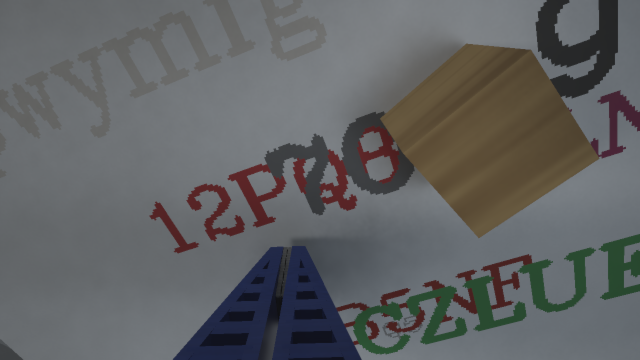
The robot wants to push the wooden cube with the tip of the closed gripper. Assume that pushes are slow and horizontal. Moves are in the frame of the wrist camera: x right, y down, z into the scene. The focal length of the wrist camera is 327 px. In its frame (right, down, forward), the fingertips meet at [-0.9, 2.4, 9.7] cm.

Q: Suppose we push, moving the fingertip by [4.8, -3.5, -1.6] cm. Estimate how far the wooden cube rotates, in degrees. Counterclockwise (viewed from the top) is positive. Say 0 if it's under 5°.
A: 49
